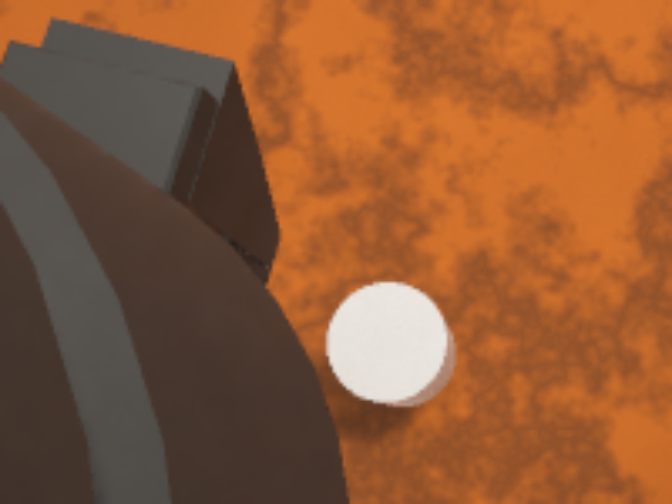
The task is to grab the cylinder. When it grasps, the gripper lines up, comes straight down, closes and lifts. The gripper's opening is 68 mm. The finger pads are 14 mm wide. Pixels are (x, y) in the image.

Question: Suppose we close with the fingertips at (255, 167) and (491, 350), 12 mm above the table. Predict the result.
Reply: A finger catches its edge, and pushes it aside.
